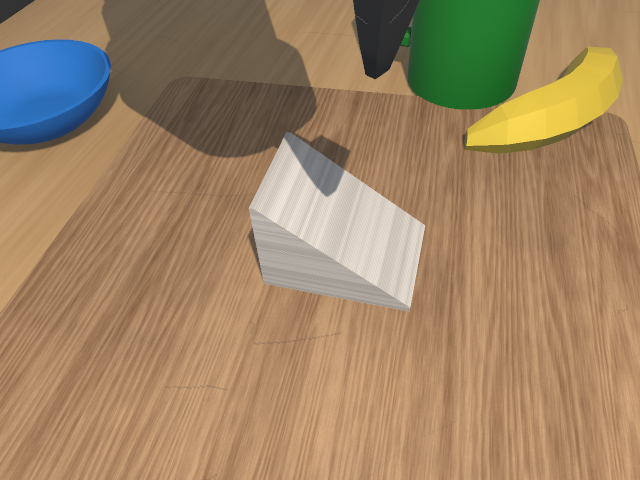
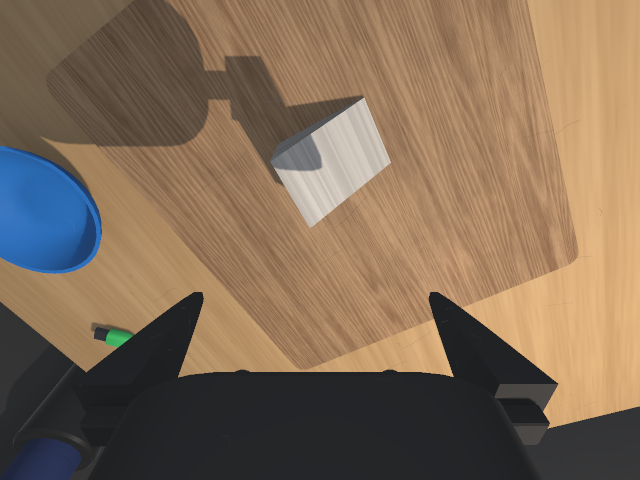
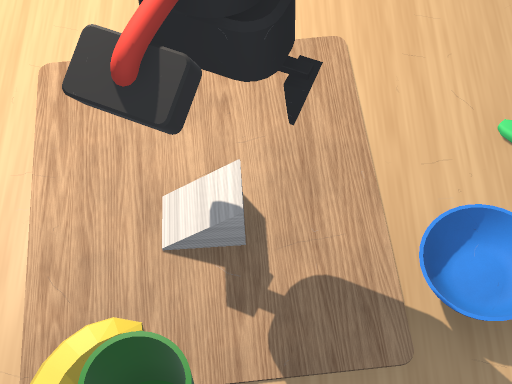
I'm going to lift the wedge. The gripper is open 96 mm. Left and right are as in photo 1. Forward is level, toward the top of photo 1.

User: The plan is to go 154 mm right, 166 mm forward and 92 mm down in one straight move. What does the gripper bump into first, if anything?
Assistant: The mug
